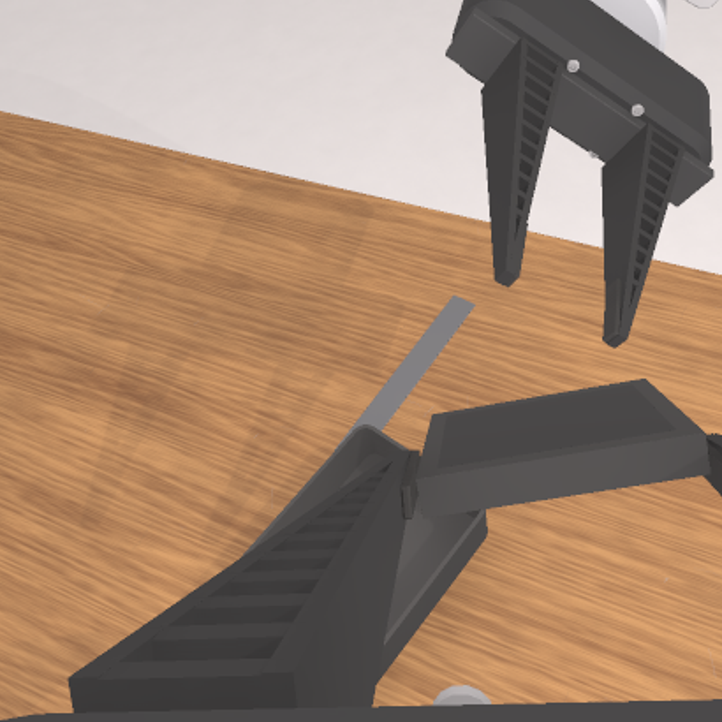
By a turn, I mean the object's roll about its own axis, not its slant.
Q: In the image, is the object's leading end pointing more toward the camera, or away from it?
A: away
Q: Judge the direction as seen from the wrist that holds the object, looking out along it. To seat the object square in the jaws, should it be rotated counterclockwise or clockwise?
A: clockwise
